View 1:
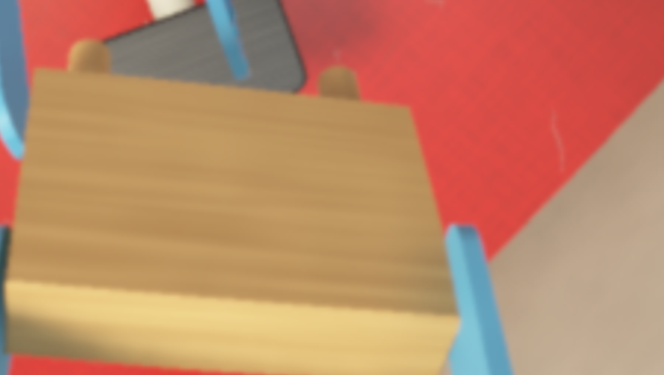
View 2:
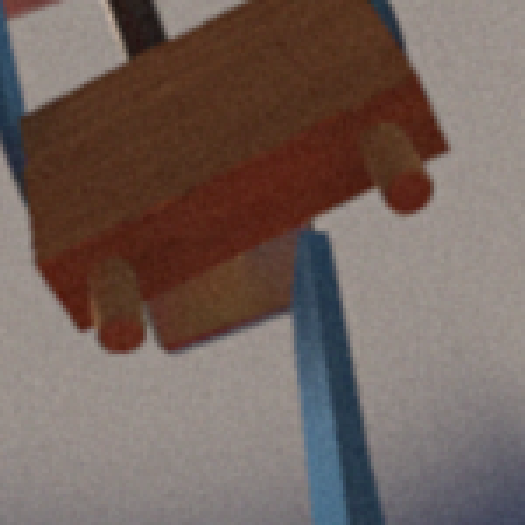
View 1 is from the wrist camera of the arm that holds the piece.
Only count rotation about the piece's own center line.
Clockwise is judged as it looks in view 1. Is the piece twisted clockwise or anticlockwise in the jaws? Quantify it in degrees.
clockwise, 10 degrees
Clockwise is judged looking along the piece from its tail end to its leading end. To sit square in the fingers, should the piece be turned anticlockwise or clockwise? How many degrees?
anticlockwise, 10 degrees
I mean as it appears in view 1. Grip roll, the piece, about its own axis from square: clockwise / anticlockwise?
clockwise
